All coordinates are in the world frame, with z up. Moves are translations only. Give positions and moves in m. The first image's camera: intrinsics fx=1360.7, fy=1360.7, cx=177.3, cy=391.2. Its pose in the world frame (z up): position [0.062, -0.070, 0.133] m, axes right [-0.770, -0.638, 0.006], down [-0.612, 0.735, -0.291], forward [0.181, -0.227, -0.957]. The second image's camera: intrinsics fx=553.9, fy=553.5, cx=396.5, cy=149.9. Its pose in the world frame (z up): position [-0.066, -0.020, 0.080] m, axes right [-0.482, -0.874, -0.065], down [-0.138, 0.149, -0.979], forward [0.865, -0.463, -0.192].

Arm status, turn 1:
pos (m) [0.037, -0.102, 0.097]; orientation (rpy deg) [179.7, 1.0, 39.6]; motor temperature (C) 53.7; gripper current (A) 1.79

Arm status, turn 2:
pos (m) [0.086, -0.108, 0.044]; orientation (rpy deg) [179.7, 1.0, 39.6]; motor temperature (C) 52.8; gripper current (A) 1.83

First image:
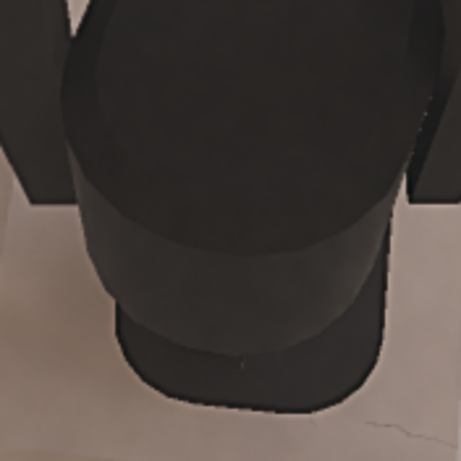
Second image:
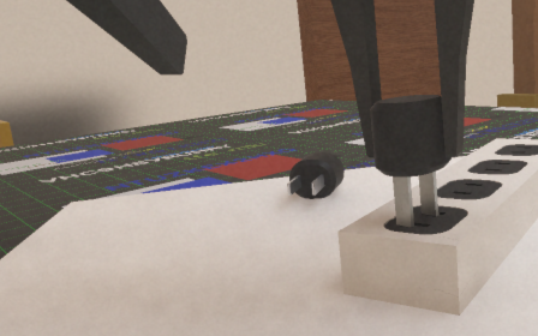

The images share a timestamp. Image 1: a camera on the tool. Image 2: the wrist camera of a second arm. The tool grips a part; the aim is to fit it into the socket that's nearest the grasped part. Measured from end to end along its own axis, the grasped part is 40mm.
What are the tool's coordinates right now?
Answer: [0.086, -0.108, 0.044]
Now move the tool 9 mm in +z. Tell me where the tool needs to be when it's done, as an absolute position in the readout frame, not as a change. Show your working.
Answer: Now at [0.086, -0.108, 0.044]
Move by [0.000, 0.000, 0.009]
x: 0.086 + 0.000 = 0.086
y: -0.108 + 0.000 = -0.108
z: 0.044 + 0.009 = 0.053
So: [0.086, -0.108, 0.053]
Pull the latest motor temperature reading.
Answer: 52.8 C
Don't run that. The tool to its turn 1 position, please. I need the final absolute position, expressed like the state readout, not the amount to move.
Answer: [0.037, -0.102, 0.097]
